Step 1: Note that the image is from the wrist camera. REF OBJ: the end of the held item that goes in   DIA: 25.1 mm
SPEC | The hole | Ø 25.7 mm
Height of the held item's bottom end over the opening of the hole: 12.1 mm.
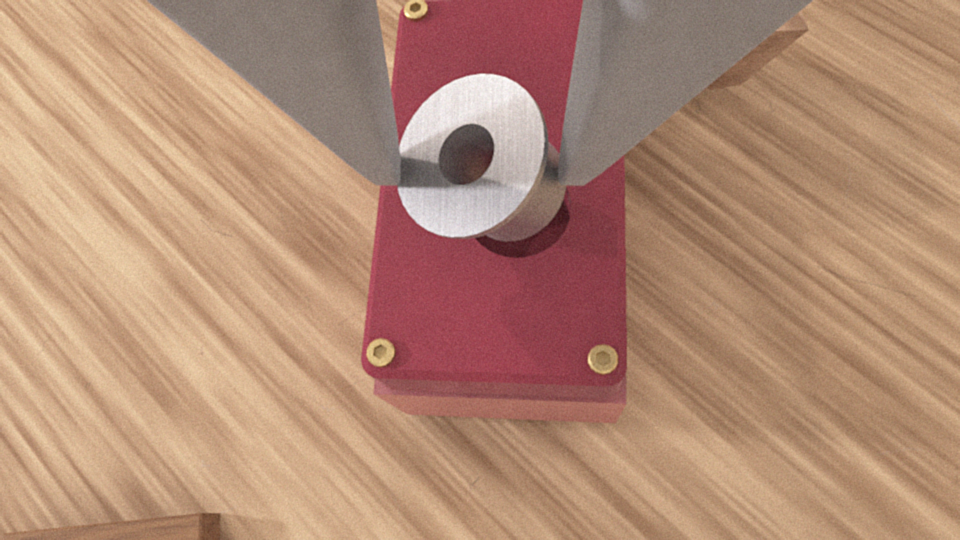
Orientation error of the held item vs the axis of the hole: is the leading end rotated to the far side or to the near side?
far side
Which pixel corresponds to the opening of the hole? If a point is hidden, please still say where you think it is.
[518, 208]
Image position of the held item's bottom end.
[514, 187]
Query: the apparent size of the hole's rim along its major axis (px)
106 px
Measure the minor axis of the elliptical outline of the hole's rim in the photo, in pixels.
96 px
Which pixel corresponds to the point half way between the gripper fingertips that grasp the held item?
[479, 175]
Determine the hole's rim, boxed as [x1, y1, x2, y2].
[465, 161, 570, 257]
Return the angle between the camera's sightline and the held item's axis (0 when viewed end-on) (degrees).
32 degrees
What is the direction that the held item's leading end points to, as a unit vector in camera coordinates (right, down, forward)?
[0.48, 0.20, 0.86]
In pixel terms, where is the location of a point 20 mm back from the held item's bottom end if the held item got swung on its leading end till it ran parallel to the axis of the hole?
[507, 143]
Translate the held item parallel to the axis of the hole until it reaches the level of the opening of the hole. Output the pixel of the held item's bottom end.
[518, 209]
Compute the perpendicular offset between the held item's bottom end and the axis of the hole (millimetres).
0.3 mm
